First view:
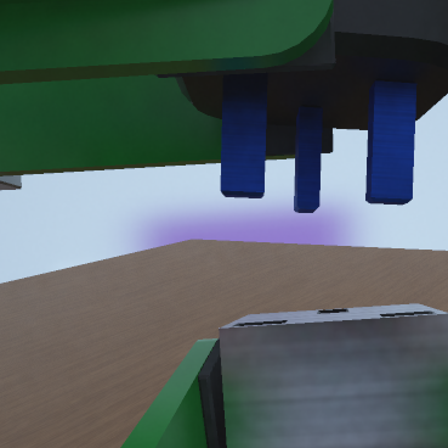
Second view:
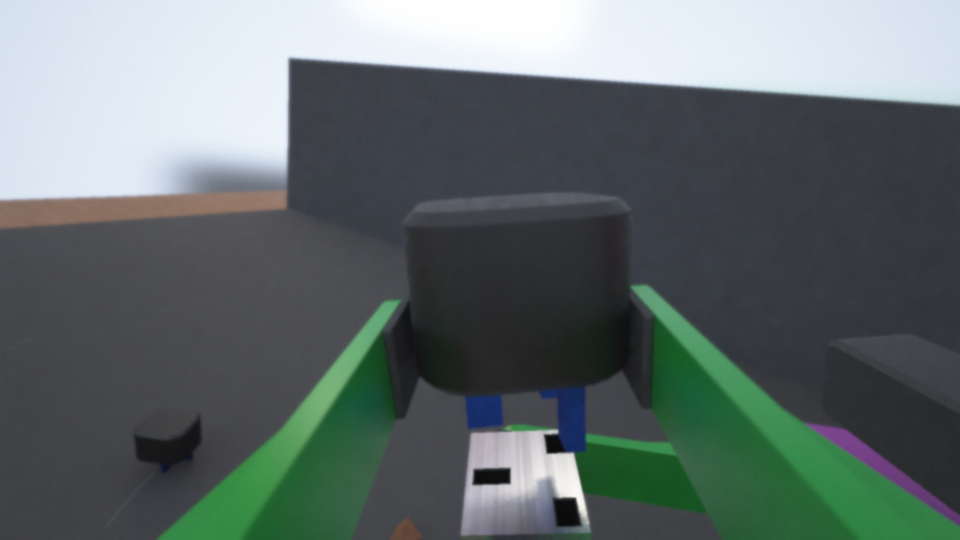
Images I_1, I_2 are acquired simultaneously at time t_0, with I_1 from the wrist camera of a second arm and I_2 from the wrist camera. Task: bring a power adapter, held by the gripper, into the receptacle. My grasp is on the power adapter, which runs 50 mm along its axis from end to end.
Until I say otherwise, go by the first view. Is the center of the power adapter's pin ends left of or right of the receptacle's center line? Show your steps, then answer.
Tip at (310, 206), receptacle at (333, 314)
Gap along the axis ≈ 18.2 mm
Pushed straight in, it lands at (317, 315)
Its miss has a component of 15.7 px left
Scale that way ≈ 5.95 px/mm
Offset = 15.7 / 5.95 = 2.6 mm
=> left
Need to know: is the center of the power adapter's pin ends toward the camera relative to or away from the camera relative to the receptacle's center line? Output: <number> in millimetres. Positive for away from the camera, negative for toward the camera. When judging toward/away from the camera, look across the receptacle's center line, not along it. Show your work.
The first view: tip at (310, 206), receptacle at (333, 314)
The second view: tip at (517, 420), receptacle at (521, 475)
Let g be the gap along the axis, d the offset away from the first view's camera, and s the offset to the right in the first view
s ≈ -2.6 mm
In the first view it looks 18.2 mm out along the axis: 1.0 g + 0.07 d = 18.2
In the second view it looks -0.2 mm across the axis (right is positive): -1.0 d - 0.01 s = -0.2
Solving: g = 18.2 mm, d = 0.2 mm
=> 0.2
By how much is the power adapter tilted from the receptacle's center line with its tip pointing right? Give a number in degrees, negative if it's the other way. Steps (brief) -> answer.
Tip at (310, 206)
20 mm back along its center line: (313, 85)
If it were straight, that would be at (302, 87)
The difference has a component of 11.8 px right
At about 5.99 px/mm, that's 11.8 / 5.99 = 2.0 mm
Its back end leans asin(2.0 / 20) = 6° that way, so its tip points left
=> -6
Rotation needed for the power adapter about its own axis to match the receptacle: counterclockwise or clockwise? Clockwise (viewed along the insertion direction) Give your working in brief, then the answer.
Across its tip, its midline runs from (224, 203) to (392, 210)
Matched to the receptacle, that would run from (226, 204) to (394, 209)
So it's rolled about 8° counterclockwise
=> clockwise
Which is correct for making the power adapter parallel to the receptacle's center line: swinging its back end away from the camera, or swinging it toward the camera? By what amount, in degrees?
away, 1 deg
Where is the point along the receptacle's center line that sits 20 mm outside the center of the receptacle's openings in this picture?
(325, 194)
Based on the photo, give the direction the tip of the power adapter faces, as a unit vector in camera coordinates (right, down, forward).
[-0.03, 1.00, 0.03]
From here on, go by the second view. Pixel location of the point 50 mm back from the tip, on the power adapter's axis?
(507, 200)
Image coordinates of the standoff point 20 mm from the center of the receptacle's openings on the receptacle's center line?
(517, 406)
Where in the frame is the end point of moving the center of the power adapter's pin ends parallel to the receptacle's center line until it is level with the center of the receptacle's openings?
(521, 483)
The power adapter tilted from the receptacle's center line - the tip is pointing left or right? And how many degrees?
left, 1 deg
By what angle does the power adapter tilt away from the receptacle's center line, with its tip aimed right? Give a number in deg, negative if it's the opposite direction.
-1
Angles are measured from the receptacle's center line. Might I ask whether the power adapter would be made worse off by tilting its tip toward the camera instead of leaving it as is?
Yes
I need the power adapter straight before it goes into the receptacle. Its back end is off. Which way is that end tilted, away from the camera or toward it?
Away from the camera.
